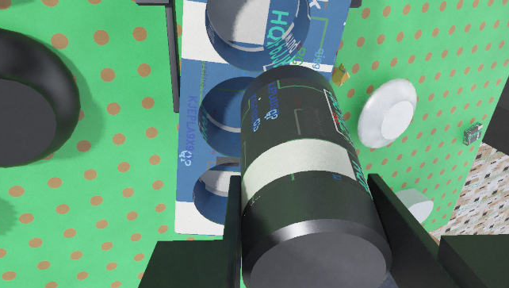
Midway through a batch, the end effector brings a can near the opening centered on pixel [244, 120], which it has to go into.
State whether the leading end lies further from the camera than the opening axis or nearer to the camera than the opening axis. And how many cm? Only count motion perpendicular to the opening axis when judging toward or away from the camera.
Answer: 1.1 cm nearer

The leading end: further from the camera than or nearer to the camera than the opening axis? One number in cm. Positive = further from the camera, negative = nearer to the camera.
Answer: -1.1

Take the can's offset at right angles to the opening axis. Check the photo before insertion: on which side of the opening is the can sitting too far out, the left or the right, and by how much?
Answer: The right, 19 mm

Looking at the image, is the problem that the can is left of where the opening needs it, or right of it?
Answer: It's right of it.

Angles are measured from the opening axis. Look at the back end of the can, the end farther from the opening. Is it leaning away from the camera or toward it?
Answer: Away

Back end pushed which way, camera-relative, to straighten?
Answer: Toward the camera.

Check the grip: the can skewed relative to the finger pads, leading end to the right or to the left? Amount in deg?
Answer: 1° left

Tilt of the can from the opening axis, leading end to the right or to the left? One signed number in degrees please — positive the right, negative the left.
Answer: +4

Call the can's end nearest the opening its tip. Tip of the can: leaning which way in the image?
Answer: Right

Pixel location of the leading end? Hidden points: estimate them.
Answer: (288, 107)

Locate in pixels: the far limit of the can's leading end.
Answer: (293, 141)

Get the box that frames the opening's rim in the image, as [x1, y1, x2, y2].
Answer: [197, 76, 289, 158]

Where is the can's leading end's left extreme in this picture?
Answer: (246, 115)

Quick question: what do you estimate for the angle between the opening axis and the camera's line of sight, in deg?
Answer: 28

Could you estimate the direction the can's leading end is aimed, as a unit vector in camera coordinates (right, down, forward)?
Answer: [-0.05, -0.66, 0.75]

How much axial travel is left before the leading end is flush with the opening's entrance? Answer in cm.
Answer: 1.7 cm

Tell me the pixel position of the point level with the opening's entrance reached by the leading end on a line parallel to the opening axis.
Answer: (282, 88)
